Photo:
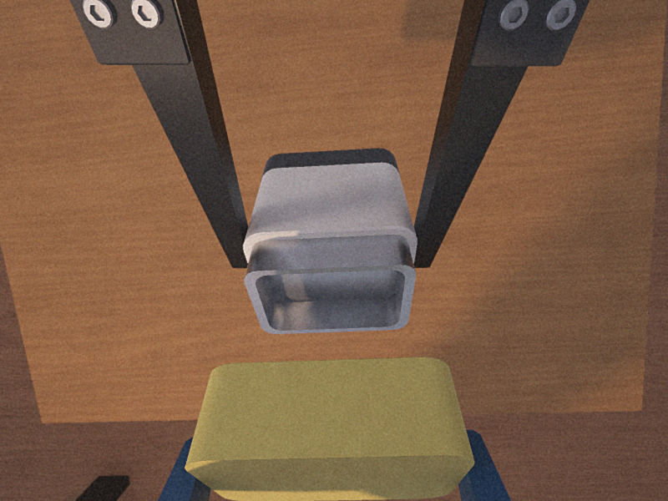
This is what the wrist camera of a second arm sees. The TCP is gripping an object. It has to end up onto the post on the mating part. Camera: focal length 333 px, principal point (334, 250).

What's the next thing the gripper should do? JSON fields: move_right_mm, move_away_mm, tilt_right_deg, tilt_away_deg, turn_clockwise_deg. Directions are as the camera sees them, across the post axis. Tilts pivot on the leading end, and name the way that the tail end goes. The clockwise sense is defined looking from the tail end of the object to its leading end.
{"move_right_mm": 0.0, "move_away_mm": 0.0, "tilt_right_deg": 0, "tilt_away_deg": 0, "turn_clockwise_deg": 0}
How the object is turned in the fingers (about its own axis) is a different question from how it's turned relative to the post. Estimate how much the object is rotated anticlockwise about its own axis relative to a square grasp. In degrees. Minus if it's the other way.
0
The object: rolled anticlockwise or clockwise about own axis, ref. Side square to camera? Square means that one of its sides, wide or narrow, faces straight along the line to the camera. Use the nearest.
Anticlockwise
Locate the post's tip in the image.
(331, 303)
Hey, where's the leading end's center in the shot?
(331, 395)
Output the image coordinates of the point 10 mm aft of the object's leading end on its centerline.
(331, 442)
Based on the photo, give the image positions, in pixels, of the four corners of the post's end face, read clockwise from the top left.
(240, 271), (418, 264), (407, 329), (263, 334)
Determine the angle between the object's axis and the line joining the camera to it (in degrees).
67
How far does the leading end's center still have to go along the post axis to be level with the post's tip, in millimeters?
26.9 mm
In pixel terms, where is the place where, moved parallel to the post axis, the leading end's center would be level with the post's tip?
(331, 303)
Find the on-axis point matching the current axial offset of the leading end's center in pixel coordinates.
(331, 395)
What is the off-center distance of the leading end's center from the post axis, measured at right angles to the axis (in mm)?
0.0
